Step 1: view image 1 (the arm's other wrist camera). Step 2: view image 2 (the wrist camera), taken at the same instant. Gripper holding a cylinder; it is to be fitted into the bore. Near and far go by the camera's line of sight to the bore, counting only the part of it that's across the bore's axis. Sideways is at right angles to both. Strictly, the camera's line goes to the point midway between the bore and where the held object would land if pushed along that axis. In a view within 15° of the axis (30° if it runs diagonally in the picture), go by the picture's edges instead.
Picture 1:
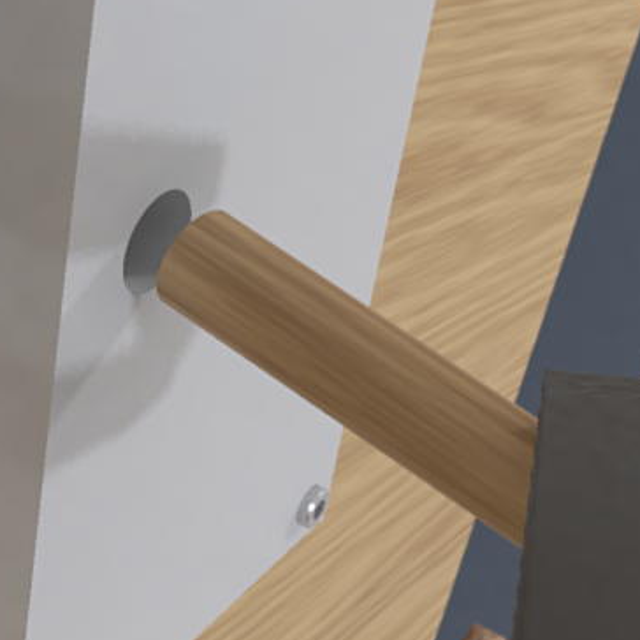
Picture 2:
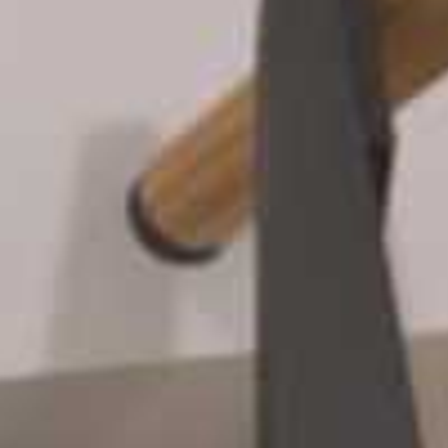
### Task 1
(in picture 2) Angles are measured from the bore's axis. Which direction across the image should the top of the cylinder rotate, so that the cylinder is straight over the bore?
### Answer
Left

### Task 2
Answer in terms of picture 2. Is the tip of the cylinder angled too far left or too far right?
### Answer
Too far left
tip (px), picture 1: (195, 257)
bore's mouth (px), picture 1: (157, 242)
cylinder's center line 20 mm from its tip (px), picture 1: (383, 384)
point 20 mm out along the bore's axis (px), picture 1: (364, 337)
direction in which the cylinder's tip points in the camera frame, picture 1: [-0.81, -0.53, 0.25]
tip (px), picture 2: (191, 195)
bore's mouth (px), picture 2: (181, 214)
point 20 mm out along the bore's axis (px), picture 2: (257, 103)
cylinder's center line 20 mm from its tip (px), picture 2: (301, 107)
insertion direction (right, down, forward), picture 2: [-0.25, 0.52, 0.82]
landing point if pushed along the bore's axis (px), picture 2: (179, 214)
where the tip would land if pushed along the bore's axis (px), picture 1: (158, 240)
